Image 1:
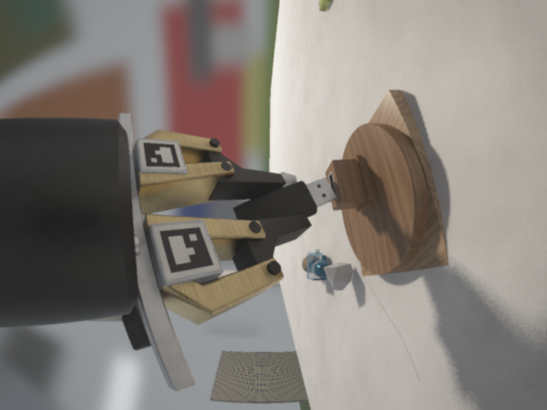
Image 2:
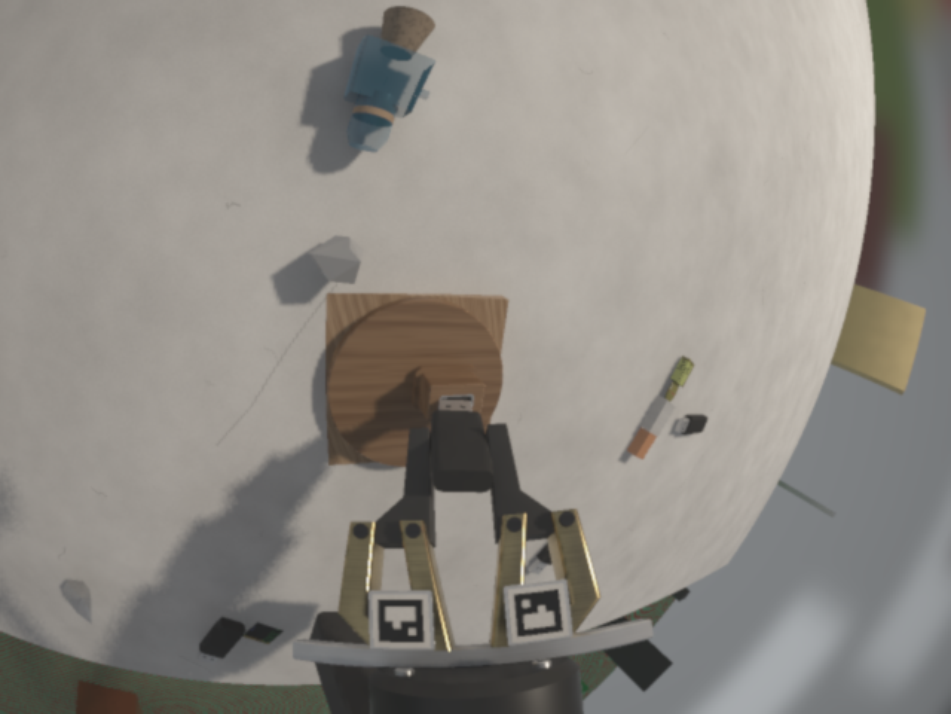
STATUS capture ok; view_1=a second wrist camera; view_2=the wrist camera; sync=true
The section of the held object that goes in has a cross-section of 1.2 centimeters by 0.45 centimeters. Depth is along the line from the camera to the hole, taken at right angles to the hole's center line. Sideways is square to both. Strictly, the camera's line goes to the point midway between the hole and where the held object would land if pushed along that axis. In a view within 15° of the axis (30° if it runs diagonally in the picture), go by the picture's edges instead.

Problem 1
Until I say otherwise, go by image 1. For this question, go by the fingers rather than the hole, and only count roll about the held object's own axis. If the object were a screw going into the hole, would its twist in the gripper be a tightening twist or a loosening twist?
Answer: It would be a tightening twist of 8 degrees.

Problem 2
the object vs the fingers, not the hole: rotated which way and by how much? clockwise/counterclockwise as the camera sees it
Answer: clockwise, 8°

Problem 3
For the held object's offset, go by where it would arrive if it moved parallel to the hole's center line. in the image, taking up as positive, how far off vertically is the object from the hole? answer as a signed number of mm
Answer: -1.3 mm

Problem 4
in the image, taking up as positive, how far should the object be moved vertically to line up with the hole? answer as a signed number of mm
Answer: +1.3 mm

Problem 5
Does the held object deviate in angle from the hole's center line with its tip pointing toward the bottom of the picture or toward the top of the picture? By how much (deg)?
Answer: Up, 15 degrees

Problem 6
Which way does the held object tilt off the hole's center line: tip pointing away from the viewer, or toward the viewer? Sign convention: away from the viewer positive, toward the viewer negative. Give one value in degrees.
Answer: 7
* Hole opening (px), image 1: (332, 185)
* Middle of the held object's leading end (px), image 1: (330, 188)
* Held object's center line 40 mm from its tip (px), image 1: (255, 218)
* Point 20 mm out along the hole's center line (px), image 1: (294, 188)
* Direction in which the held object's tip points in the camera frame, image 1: [0.92, -0.35, 0.17]
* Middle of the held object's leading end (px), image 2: (454, 405)
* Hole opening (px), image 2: (456, 402)
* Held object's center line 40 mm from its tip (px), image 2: (461, 465)
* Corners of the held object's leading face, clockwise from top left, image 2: (439, 399), (470, 400), (469, 411), (438, 409)
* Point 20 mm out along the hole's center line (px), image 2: (476, 427)
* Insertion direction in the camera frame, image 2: [-0.36, -0.33, 0.87]
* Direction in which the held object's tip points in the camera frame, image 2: [-0.08, -0.32, 0.94]
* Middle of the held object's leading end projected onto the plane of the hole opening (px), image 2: (452, 403)
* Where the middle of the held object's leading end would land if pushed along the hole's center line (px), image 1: (333, 188)
